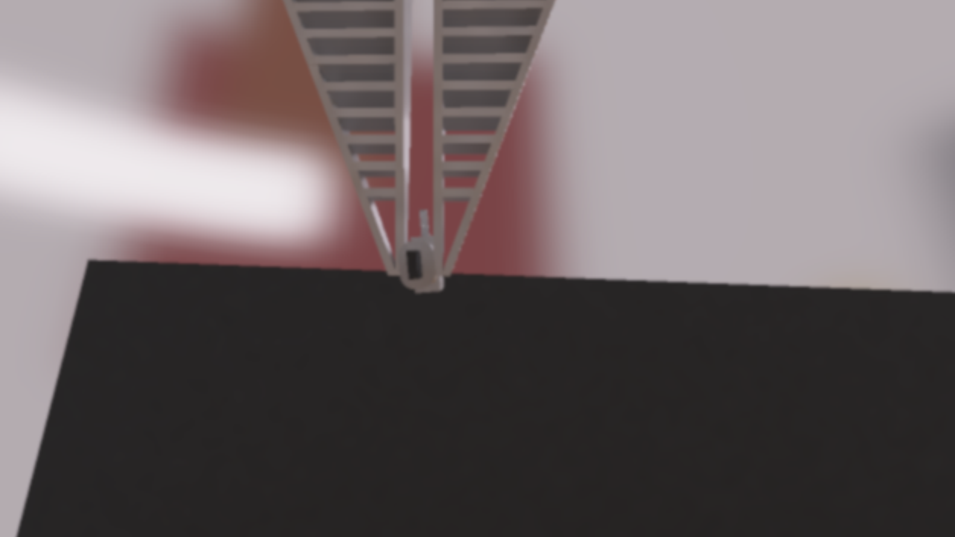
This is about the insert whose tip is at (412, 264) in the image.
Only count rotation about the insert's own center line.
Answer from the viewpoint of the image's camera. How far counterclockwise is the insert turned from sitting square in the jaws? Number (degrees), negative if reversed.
5

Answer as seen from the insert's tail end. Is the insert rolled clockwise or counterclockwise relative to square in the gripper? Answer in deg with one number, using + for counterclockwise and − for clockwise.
-5

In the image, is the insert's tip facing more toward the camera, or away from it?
toward
